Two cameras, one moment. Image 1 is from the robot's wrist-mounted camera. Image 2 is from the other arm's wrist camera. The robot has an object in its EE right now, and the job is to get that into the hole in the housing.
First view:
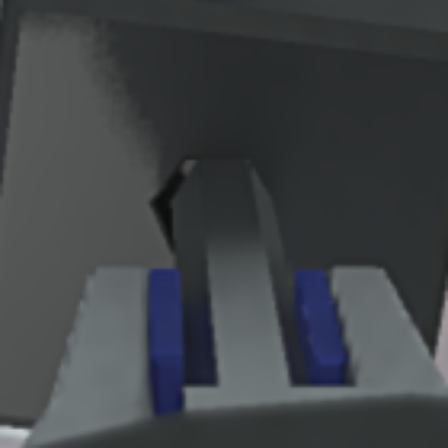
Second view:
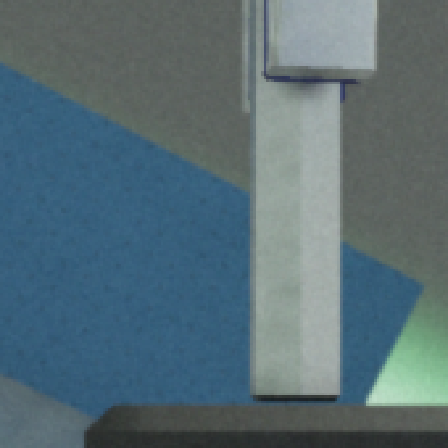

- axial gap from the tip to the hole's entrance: 0.5 mm
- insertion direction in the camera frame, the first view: [0.02, -0.26, 0.97]
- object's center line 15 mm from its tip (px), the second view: (294, 242)
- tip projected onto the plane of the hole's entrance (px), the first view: (221, 197)
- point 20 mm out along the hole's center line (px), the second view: (308, 192)
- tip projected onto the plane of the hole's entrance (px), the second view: (294, 406)
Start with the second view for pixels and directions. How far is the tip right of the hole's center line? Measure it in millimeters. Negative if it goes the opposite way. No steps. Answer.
-1.3
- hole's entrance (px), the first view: (208, 209)
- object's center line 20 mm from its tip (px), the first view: (231, 272)
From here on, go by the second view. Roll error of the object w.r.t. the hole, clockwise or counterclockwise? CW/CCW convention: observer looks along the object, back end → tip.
counterclockwise
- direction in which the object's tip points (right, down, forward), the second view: [0.00, 1.00, 0.00]
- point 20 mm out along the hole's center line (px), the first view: (216, 283)
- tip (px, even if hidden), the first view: (221, 199)
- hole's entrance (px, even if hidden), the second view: (308, 406)
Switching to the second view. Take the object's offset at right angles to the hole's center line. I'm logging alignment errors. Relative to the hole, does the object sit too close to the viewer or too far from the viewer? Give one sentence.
It sits too far from the viewer.
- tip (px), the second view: (294, 401)
